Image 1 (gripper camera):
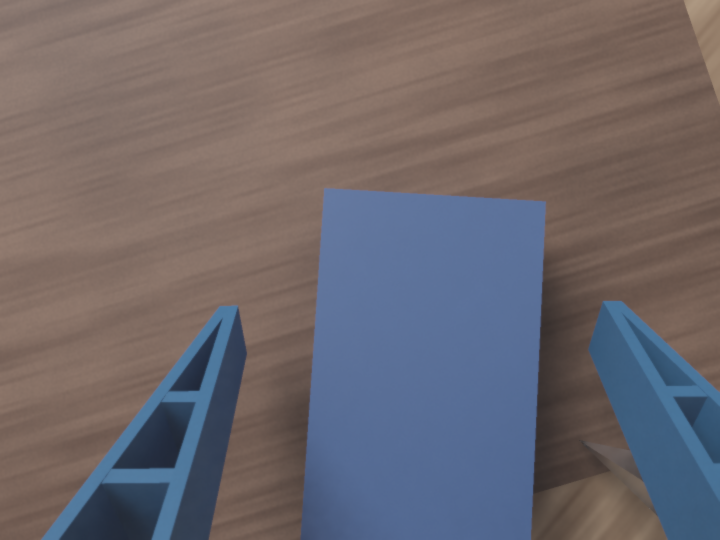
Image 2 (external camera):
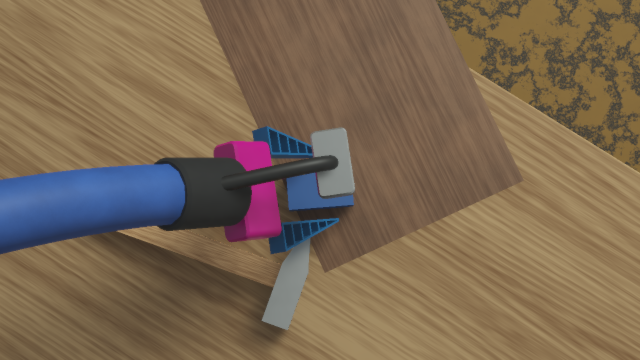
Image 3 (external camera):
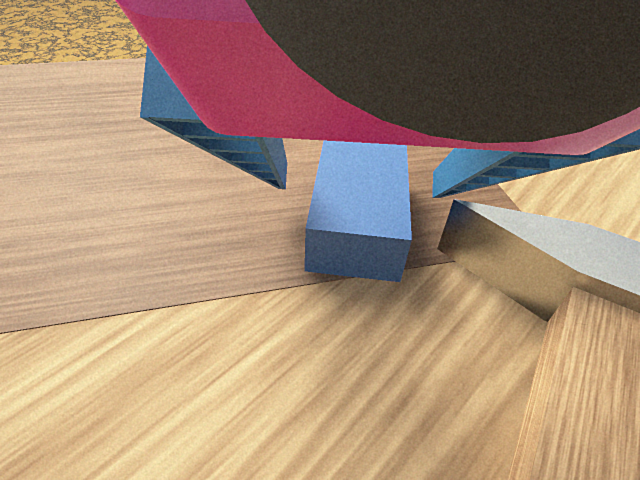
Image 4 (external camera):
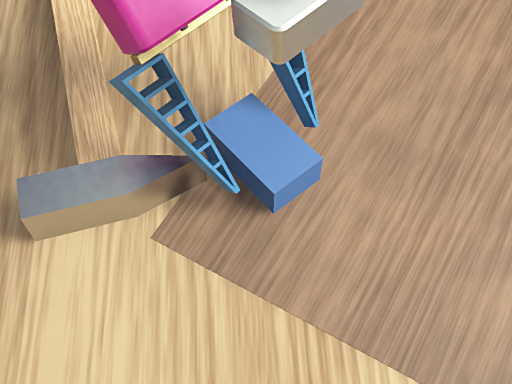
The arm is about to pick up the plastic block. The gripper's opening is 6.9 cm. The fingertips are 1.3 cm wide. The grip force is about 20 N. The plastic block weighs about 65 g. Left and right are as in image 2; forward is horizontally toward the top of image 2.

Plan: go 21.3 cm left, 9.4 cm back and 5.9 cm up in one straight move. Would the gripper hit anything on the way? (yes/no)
yes
